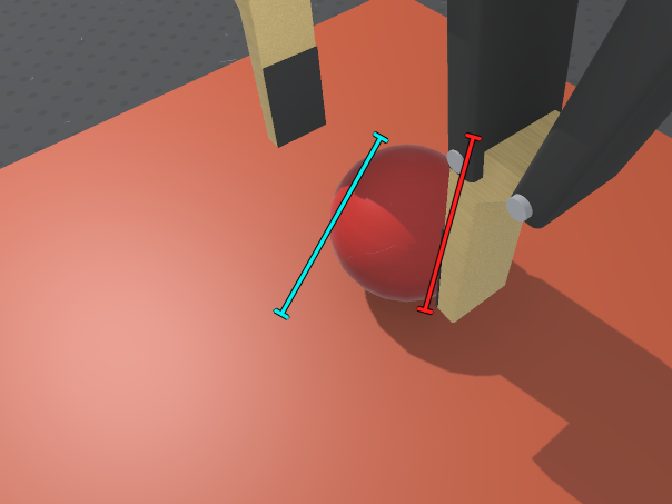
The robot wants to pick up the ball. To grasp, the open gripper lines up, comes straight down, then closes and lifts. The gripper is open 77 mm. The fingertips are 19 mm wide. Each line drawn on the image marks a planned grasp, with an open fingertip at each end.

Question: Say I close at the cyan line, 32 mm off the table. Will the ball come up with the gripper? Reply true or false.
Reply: false
